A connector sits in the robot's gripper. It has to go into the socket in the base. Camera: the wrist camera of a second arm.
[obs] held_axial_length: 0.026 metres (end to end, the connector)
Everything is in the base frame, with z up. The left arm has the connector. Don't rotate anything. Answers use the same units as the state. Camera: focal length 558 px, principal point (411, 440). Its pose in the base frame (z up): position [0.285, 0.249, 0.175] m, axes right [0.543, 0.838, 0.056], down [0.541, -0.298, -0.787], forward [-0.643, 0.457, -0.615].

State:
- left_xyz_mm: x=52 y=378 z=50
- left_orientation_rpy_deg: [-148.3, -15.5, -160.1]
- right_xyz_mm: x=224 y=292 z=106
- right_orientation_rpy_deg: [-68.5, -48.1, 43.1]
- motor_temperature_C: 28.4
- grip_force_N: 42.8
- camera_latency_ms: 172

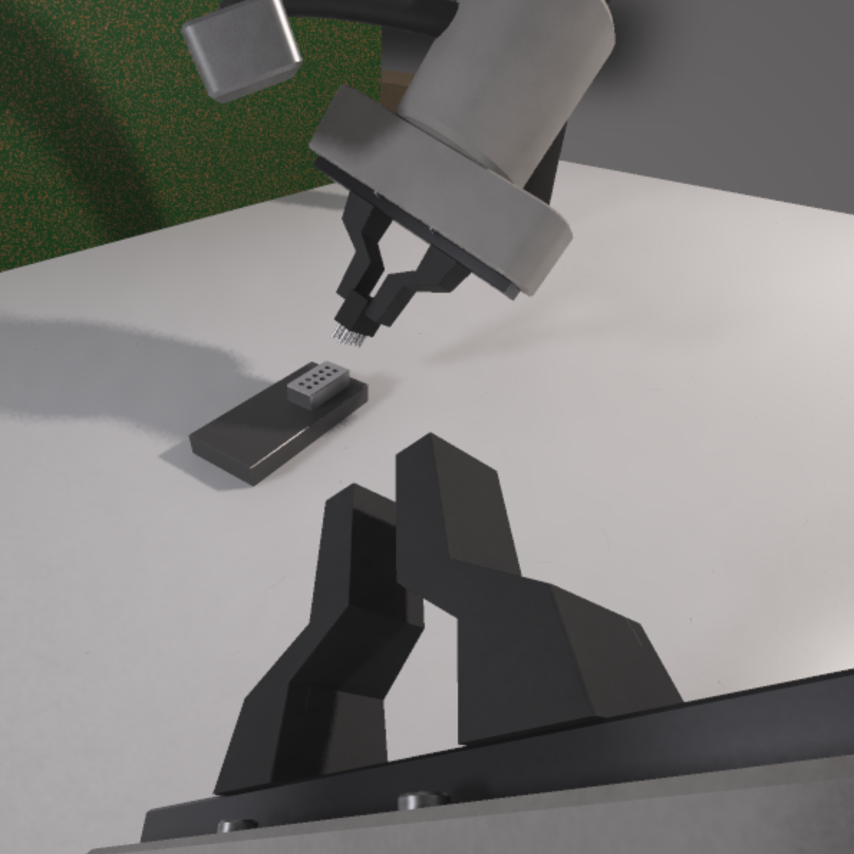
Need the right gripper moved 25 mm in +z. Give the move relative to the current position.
x=0 y=0 z=25
